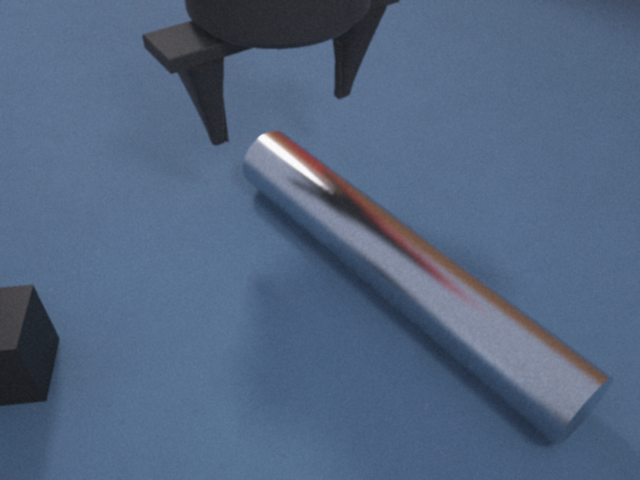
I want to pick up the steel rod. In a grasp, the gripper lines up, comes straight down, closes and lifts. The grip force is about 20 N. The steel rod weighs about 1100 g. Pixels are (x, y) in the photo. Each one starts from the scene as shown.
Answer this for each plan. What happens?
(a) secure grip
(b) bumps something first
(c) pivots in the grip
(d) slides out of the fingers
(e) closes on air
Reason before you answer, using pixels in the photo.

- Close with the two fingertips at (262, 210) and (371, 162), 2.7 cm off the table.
Way in: clear.
The fingers overlap it by 0.4 cm from their tips.
They meet a corner or a slope.
That's too steep for friction to hold.
Answer: d

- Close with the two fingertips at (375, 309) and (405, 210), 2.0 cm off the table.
Way in: clear.
The fingers overlap it by 1.1 cm from their tips.
They meet a corner or a slope.
That's too steep for friction to hold.
Answer: d
